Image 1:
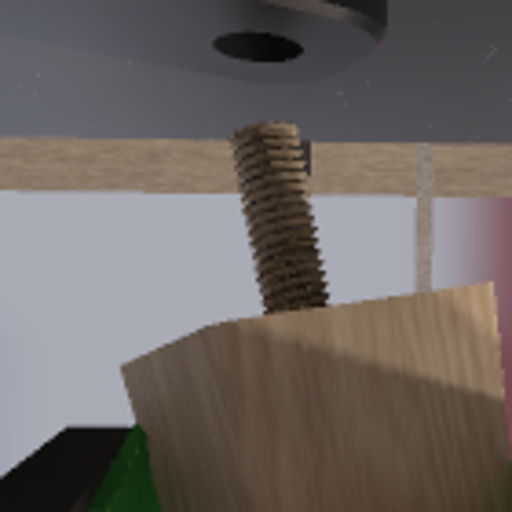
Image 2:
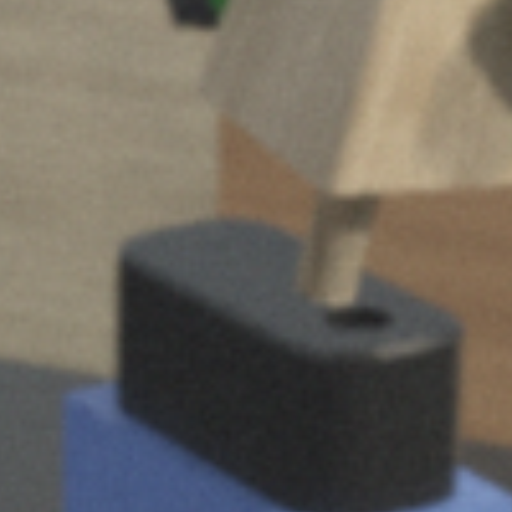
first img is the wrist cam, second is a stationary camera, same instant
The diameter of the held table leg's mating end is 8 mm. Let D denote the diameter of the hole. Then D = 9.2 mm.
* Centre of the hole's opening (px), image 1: (258, 47)
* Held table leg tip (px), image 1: (262, 132)
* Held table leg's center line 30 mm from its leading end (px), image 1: (314, 394)
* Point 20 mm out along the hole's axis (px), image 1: (253, 239)
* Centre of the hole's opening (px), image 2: (357, 318)
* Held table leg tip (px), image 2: (323, 292)
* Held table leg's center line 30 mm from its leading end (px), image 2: (379, 77)
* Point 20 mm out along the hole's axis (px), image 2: (362, 172)
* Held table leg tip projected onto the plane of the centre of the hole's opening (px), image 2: (321, 339)
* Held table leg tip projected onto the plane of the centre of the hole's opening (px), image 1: (264, 75)
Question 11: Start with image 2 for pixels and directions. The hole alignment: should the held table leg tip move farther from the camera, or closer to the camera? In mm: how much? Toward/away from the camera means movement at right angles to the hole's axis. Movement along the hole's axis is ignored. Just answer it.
Farther, 8 mm
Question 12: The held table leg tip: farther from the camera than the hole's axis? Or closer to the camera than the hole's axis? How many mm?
Closer, 8 mm
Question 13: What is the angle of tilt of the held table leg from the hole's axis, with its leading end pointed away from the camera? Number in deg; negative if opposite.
+4
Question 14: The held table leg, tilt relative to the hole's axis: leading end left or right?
Left
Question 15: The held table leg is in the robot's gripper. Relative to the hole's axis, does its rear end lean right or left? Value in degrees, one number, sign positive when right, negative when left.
+12
